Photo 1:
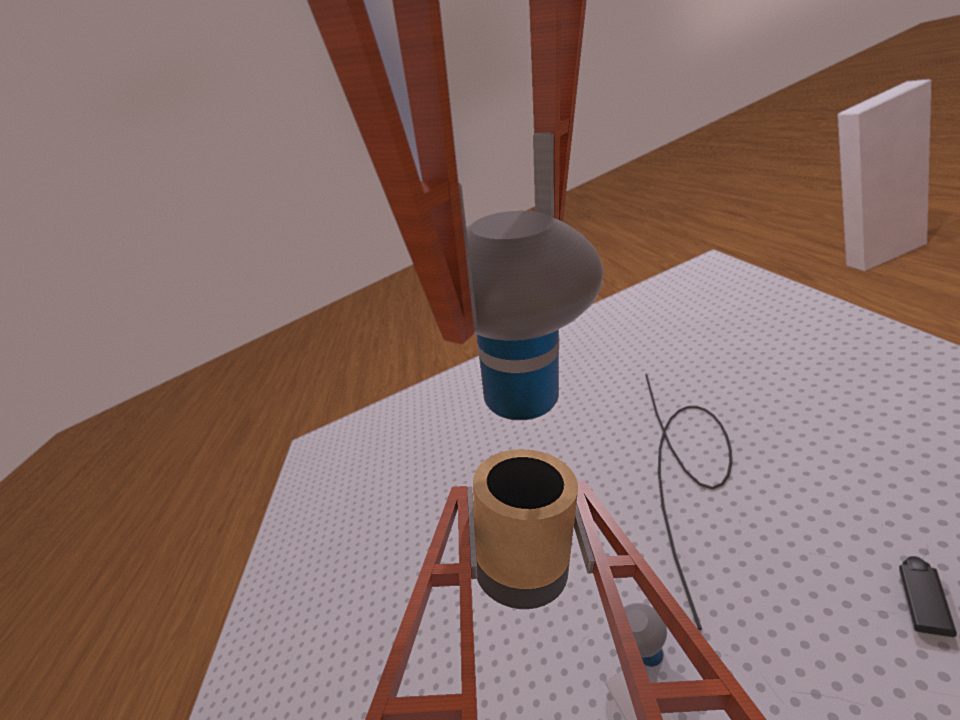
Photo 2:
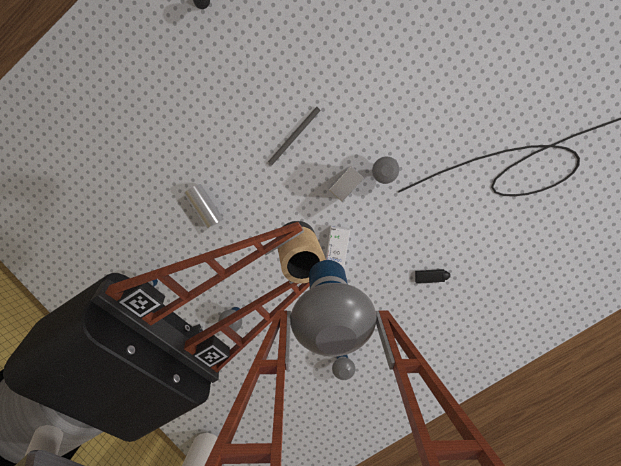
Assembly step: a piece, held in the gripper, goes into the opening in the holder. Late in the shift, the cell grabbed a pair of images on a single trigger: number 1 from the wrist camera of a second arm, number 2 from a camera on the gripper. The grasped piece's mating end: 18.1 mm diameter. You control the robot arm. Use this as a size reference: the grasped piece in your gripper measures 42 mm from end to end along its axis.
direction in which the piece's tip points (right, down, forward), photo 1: [0.10, 0.81, 0.57]
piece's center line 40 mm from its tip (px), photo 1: [512, 236]
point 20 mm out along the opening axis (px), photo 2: [310, 288]

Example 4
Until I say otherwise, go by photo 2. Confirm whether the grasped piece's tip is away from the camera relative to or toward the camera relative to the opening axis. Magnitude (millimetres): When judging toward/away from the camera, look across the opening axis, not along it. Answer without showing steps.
toward, 2.9 mm

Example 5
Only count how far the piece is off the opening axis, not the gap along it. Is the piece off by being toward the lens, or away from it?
Toward the lens, 2.9 mm.
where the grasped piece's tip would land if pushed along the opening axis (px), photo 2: [319, 255]
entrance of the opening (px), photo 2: [303, 265]
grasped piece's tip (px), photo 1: [521, 396]
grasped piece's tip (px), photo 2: [327, 274]
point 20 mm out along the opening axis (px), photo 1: [528, 410]
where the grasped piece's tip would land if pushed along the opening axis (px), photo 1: [518, 454]

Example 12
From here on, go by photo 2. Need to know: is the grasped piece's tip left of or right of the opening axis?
right

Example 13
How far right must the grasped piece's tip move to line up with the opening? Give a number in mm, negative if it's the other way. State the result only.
-9.9
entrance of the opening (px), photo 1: [525, 481]

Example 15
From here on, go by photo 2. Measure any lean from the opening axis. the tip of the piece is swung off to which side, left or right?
right

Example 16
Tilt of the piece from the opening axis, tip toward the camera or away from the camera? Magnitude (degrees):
away, 3 degrees
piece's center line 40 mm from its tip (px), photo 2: [335, 335]
